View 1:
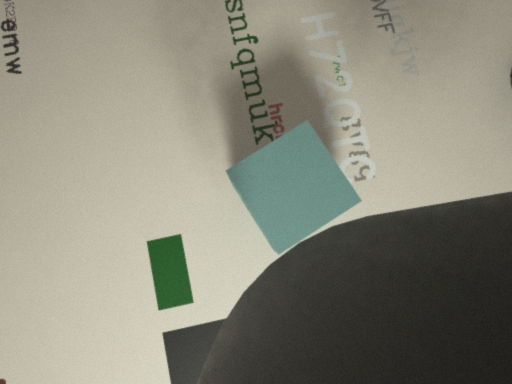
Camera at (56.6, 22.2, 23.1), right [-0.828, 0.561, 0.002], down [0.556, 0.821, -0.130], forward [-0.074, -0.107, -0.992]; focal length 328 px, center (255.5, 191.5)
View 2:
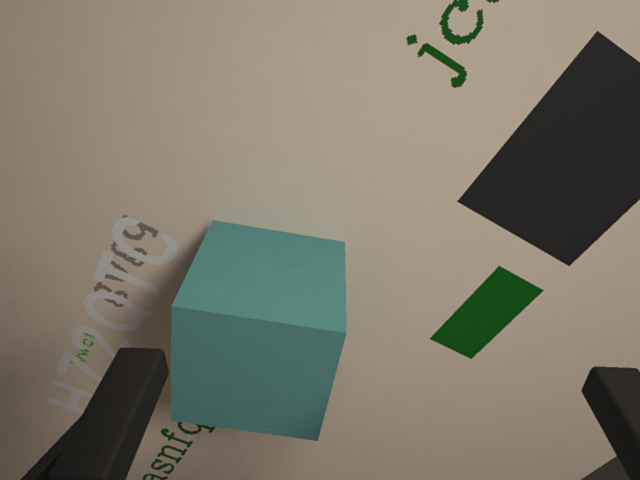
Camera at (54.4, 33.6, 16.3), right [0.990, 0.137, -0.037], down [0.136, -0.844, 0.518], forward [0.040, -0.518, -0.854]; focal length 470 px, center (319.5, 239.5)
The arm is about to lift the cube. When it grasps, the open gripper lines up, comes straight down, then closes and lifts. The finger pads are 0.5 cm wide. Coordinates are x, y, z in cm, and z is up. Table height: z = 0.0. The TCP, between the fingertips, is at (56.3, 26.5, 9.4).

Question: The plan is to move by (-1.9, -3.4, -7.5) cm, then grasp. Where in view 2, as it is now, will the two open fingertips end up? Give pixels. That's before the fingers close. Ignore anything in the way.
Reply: (182, 272) and (408, 280)

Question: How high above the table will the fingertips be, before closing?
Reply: 1.9 cm

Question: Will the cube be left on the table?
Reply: No.
